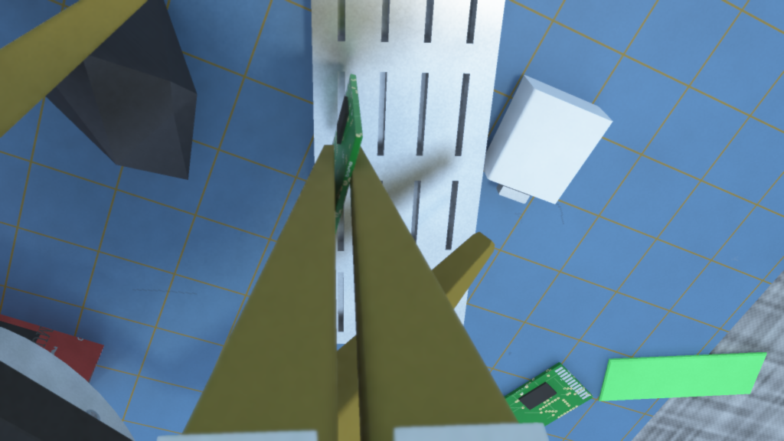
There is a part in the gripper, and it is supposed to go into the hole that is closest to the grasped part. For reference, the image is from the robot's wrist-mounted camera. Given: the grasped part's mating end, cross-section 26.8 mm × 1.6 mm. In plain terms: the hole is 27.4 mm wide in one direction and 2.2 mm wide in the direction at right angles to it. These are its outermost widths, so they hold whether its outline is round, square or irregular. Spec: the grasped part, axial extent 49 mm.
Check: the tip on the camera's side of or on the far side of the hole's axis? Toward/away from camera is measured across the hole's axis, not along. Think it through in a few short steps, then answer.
Tip at (341, 118), hole at (341, 115)
Gap along the axis ≈ 10.5 mm
Pushed straight in, it lands at (341, 105)
Its miss has a component of 9.8 px towards the camera
Scale that way ≈ 3.1 px/mm
Offset = 9.8 / 3.1 = 3.2 mm
=> Camera's side
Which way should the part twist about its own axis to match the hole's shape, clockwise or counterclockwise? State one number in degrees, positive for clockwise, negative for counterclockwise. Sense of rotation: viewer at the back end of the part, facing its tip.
-14
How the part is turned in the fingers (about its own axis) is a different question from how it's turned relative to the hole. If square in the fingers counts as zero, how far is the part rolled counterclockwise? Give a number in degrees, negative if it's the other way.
-14
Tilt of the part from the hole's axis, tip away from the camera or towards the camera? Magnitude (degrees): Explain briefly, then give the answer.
If it were straight, the part would be seen about 22° from end-on
It's seen about 19° from end-on
Its back end leans 22 - 19 = 3° towards the camera, so its tip points away from the camera
=> 3° away
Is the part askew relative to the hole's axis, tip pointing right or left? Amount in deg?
0°
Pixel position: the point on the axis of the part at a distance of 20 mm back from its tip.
(342, 143)
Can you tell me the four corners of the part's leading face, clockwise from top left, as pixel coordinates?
(350, 73), (355, 74), (333, 160), (328, 159)
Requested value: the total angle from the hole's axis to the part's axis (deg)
3
